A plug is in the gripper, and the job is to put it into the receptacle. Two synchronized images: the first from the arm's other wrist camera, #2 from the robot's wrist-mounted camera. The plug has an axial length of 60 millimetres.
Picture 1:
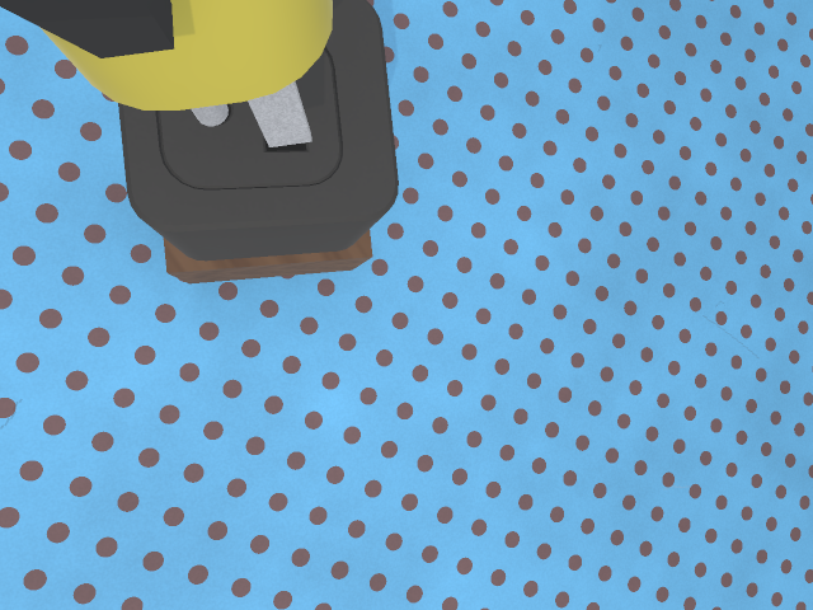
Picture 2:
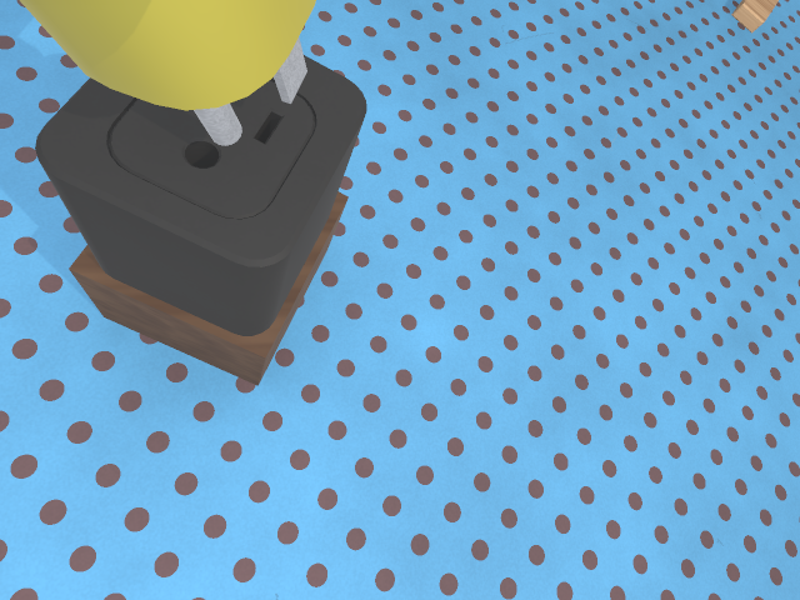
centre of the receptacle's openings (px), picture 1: (251, 107)
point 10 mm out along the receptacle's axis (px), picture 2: (218, 85)
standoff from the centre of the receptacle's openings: 9.2 mm
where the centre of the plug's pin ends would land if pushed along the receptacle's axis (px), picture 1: (254, 131)
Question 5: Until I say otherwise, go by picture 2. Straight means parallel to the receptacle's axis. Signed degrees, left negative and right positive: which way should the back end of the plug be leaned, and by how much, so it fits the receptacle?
+18°
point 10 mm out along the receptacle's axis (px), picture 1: (248, 79)
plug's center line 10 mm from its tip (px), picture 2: (222, 55)
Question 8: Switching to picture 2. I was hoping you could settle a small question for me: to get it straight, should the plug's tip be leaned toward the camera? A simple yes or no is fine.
Yes
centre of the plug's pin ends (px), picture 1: (252, 108)
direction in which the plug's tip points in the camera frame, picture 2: [0.00, 0.24, 0.97]
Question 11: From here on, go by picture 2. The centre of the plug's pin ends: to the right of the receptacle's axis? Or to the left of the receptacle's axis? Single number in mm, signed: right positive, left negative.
3.7
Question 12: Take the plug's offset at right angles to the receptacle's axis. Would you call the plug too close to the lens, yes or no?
Yes
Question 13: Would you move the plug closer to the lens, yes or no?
No
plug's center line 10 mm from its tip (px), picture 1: (231, 62)
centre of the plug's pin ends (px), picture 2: (243, 101)
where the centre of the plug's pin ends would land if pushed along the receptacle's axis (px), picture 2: (242, 139)
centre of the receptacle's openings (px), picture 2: (219, 128)
